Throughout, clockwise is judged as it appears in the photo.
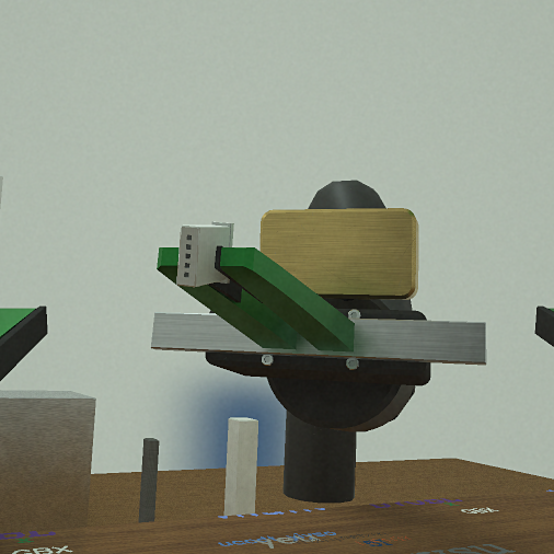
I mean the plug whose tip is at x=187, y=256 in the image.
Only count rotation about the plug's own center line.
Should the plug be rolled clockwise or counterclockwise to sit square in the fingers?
Counterclockwise
